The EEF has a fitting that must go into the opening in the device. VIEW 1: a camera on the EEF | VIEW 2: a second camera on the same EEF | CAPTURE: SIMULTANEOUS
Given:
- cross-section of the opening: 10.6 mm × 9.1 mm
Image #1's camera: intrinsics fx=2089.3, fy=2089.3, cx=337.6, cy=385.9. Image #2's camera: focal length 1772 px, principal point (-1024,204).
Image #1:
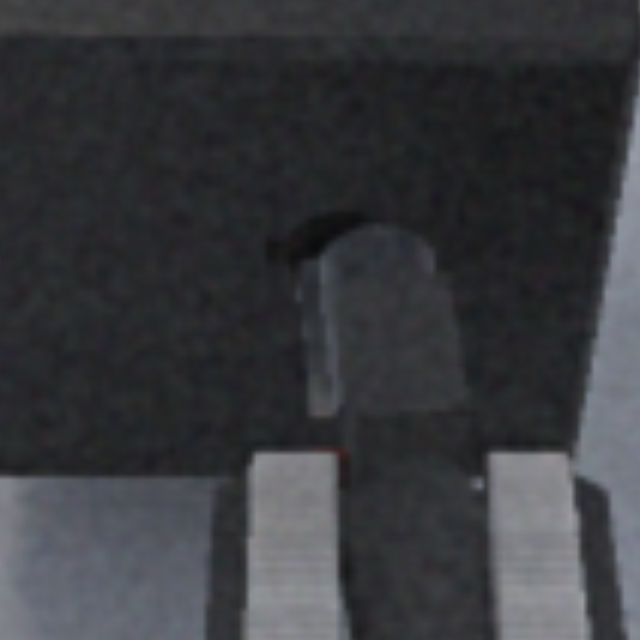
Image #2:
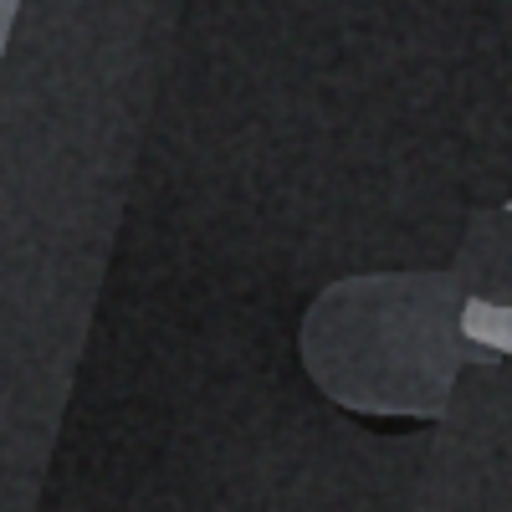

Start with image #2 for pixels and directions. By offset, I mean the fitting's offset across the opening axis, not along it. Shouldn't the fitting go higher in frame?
No

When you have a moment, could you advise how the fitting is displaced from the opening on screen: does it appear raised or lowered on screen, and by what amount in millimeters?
Raised, 1.5 mm

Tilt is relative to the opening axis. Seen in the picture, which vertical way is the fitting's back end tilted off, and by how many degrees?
Down, 4°

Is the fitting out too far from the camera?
No

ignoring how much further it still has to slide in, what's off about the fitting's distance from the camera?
it's too close

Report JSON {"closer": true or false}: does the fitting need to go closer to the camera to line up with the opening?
{"closer": false}

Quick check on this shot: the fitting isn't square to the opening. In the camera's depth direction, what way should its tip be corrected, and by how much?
Toward the camera, 7°

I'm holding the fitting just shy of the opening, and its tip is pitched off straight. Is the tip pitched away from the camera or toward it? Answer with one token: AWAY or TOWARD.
AWAY

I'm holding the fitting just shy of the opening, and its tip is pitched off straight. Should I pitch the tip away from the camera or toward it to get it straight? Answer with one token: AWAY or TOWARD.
TOWARD
